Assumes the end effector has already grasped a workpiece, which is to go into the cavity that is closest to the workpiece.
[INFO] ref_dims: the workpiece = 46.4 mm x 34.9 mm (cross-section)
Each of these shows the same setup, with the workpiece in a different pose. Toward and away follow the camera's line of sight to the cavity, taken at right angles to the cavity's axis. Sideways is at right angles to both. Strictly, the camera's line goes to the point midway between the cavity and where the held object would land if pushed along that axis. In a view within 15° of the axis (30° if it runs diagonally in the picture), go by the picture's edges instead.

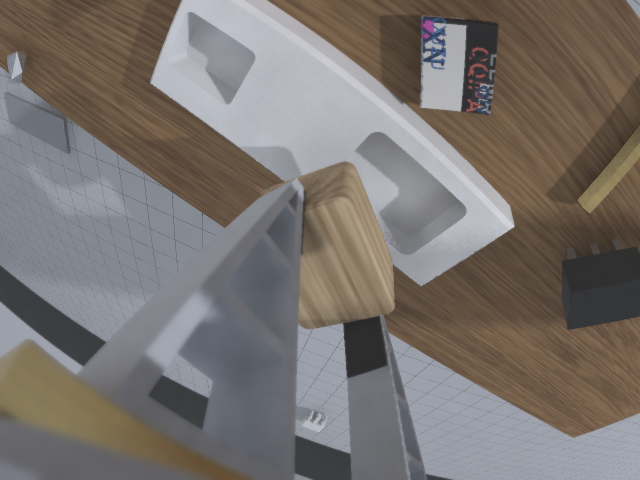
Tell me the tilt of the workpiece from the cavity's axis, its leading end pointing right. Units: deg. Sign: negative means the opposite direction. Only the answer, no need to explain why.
-8

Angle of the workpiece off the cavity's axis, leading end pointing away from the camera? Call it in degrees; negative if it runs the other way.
8

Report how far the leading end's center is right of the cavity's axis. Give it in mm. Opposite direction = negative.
-19.0

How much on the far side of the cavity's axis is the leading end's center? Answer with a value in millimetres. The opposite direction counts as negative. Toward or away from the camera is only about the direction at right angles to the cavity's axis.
10.5

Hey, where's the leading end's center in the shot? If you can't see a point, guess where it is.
(330, 228)

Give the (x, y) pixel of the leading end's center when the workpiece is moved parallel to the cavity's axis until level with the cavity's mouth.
(340, 204)

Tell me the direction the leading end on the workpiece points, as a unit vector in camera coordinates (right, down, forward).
[0.12, -0.58, 0.81]

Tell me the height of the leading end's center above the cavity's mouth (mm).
15.6 mm

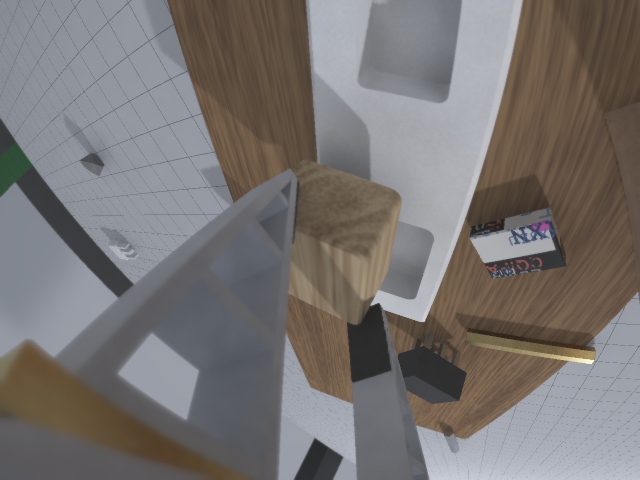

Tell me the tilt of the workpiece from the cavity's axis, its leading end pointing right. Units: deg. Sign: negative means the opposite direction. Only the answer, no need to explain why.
4

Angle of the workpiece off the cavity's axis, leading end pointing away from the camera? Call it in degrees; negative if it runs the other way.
-5

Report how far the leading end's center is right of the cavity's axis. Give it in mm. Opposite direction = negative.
-17.1

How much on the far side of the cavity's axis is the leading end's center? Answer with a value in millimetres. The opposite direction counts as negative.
-19.6

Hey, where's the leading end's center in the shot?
(349, 220)

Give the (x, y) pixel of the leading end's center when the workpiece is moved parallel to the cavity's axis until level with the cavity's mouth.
(354, 209)

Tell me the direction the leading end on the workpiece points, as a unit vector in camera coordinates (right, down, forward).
[0.49, -0.73, 0.49]

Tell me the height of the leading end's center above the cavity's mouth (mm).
5.7 mm

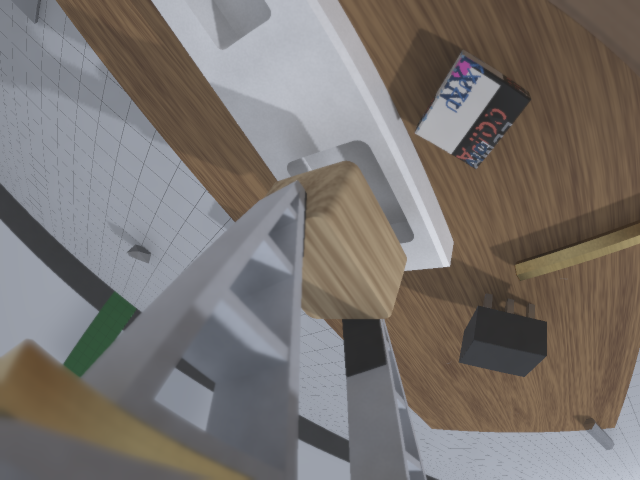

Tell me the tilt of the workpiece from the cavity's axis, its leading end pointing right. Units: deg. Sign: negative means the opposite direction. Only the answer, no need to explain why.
0

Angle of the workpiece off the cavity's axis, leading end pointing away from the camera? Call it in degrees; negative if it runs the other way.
0

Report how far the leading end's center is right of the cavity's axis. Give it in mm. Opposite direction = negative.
0.0

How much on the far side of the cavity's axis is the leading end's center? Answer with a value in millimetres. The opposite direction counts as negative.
0.0

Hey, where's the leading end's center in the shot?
(342, 222)

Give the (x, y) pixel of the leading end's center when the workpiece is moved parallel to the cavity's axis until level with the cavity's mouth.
(351, 202)

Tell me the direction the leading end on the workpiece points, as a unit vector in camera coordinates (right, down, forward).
[0.36, -0.70, 0.62]

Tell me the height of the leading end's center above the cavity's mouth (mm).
11.0 mm

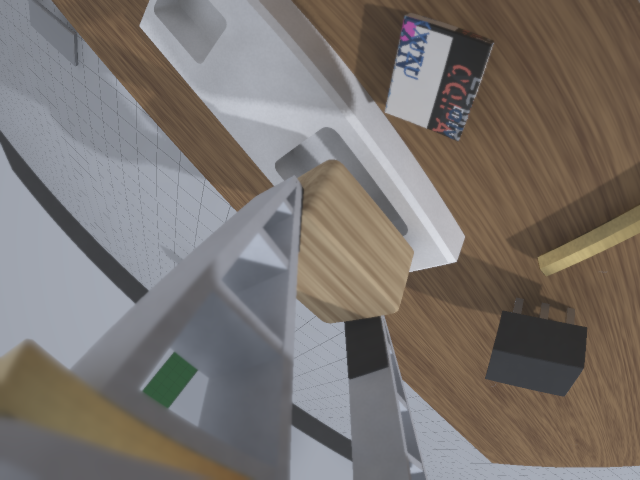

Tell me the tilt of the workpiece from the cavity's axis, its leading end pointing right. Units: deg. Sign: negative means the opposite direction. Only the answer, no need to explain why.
-8

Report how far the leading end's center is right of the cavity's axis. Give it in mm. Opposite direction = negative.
7.0

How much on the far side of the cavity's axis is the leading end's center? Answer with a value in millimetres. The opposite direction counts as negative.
2.5

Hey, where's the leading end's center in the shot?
(342, 223)

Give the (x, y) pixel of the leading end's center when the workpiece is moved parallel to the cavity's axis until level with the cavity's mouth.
(350, 212)

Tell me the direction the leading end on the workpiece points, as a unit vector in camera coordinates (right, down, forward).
[0.36, -0.70, 0.62]

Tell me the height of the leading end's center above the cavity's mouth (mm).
6.6 mm

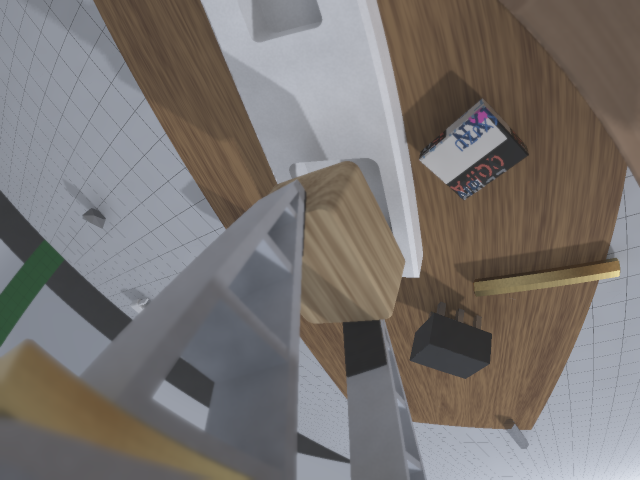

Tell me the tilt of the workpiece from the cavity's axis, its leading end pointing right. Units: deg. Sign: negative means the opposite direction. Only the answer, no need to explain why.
2

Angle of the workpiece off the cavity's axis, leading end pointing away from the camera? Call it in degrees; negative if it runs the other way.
4

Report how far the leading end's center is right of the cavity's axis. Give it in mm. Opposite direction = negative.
0.8

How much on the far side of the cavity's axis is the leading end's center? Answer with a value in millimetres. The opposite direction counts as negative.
-6.1

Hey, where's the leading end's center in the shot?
(340, 225)

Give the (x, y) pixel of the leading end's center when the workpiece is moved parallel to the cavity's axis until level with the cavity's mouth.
(351, 200)

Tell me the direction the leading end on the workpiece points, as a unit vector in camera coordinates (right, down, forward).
[0.33, -0.64, 0.69]

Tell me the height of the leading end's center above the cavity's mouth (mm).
14.4 mm

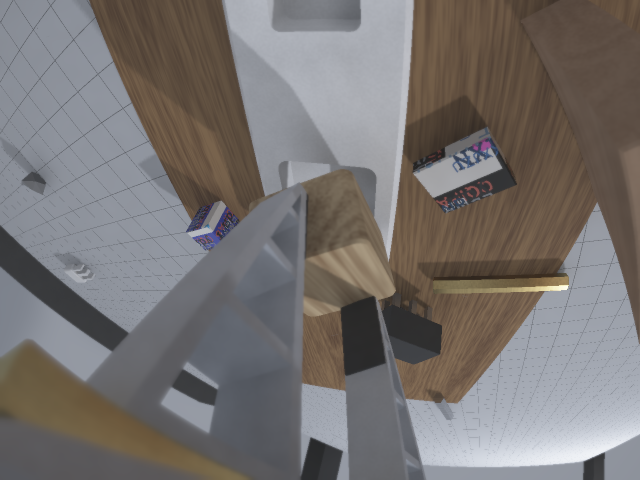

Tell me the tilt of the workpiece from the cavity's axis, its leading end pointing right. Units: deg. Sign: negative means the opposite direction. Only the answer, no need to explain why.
-21

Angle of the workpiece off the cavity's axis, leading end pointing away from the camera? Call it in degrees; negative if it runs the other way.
-4

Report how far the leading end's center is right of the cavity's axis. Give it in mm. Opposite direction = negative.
-1.6

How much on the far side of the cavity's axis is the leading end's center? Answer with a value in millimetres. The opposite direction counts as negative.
-7.8

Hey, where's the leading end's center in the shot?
(321, 220)

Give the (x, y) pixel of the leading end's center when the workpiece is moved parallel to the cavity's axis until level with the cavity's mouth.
(328, 196)

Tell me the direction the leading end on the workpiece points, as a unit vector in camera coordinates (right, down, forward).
[-0.13, -0.85, 0.52]

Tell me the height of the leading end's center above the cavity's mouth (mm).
12.4 mm

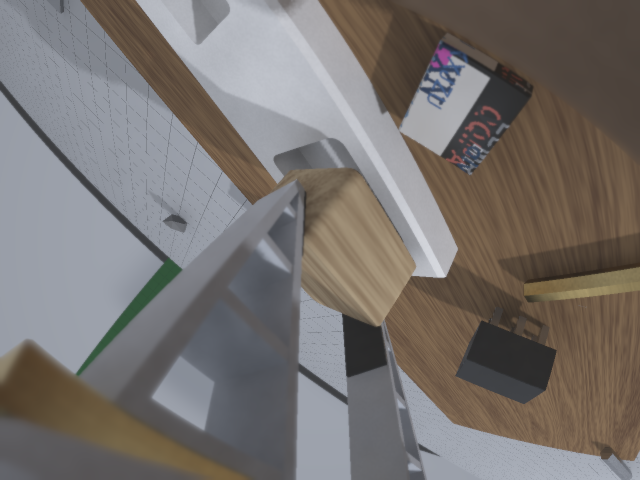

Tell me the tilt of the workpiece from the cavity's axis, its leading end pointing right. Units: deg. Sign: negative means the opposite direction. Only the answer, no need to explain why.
1

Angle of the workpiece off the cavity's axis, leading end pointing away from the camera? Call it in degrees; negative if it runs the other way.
-8

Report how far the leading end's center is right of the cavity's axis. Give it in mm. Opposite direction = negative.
8.3

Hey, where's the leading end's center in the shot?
(354, 218)

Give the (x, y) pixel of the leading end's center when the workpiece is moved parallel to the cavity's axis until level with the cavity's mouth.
(358, 211)

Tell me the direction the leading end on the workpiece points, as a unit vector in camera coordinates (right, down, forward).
[0.57, -0.75, 0.34]

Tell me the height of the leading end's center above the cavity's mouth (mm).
3.4 mm

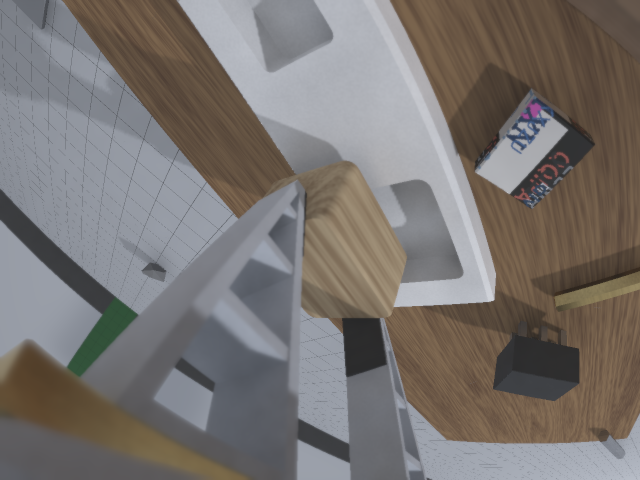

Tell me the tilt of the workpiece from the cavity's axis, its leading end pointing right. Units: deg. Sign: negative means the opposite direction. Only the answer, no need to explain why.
-1

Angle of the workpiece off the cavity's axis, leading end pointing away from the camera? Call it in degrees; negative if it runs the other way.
-1

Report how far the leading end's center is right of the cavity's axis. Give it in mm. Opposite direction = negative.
-22.5

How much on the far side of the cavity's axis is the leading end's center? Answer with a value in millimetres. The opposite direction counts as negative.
-0.7

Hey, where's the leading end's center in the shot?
(341, 221)

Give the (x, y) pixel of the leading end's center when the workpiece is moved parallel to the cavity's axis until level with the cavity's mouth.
(344, 215)

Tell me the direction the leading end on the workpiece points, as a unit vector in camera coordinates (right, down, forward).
[0.35, -0.71, 0.61]

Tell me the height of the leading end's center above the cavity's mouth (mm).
3.1 mm
